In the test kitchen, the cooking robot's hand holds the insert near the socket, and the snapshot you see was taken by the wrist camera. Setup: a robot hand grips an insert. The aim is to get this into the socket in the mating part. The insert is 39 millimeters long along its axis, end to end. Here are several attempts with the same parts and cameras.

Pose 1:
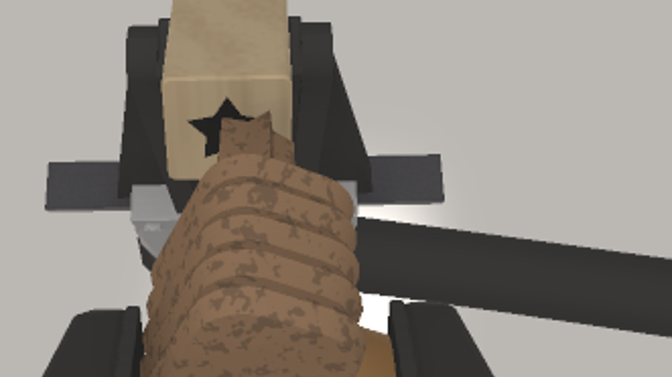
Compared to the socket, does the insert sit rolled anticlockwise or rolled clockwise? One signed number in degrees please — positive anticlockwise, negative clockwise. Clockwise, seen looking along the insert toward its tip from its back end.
-25

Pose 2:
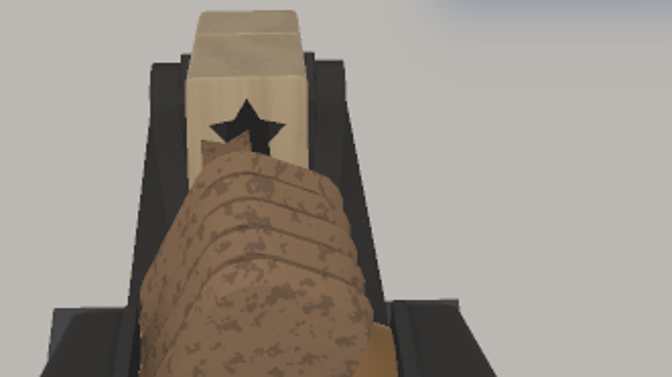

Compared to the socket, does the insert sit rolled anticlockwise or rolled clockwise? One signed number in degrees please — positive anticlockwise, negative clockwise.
-25
